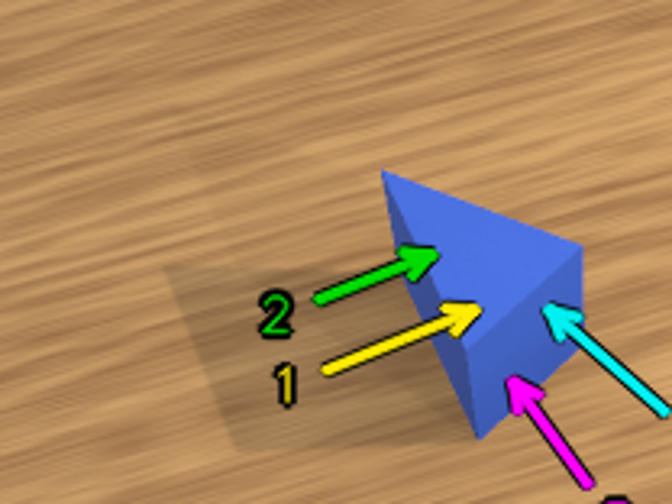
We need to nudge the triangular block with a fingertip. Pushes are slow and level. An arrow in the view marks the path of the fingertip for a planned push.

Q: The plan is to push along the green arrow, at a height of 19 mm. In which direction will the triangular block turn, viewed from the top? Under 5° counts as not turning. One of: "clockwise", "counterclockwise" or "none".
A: clockwise
